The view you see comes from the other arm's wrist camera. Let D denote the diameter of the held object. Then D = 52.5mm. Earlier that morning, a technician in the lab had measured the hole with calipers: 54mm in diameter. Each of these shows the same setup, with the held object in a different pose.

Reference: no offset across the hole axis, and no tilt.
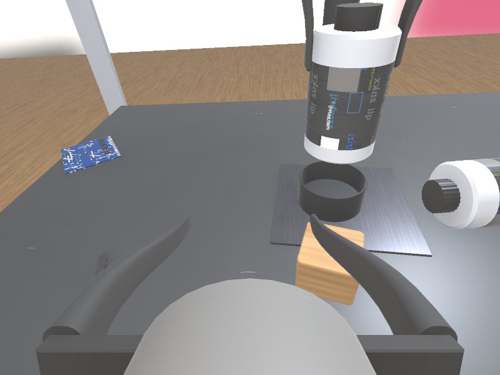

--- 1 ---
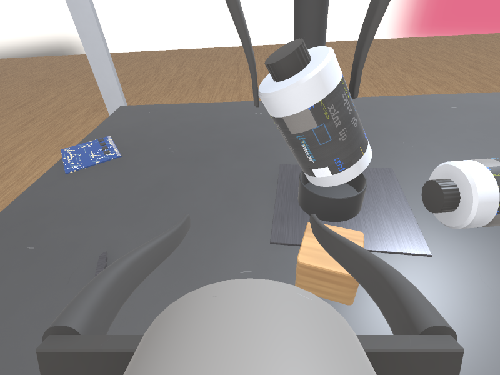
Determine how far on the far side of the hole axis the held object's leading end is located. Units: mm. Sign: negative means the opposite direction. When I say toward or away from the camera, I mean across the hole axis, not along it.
-9.4
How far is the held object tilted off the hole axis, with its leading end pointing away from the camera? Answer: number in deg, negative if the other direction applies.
+10
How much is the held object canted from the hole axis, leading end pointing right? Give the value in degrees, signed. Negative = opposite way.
+26
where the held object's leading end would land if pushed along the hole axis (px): (334, 184)

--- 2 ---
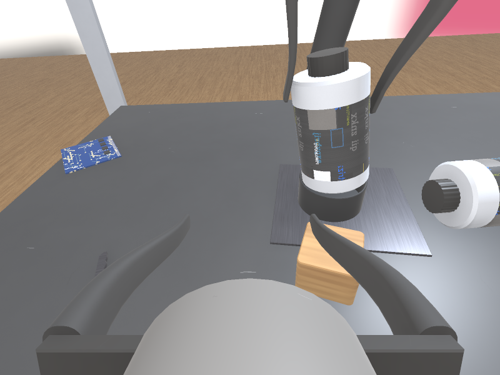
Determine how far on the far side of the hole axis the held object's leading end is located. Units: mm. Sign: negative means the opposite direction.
-7.2
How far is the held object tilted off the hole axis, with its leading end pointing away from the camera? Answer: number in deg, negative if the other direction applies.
-2
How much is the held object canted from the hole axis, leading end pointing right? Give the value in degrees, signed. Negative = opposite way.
+10
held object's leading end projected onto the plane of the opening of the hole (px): (333, 182)

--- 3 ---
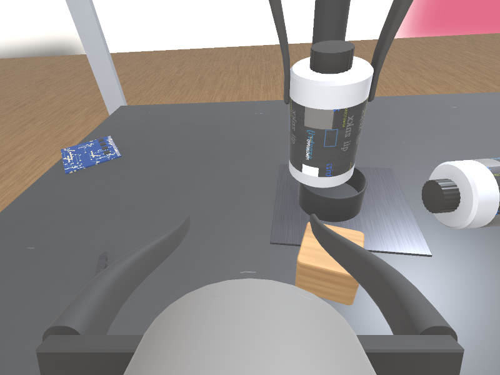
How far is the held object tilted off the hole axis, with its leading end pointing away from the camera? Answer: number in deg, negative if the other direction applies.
+5
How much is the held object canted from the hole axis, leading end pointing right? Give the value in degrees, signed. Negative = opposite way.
+1
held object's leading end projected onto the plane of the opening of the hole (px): (319, 178)
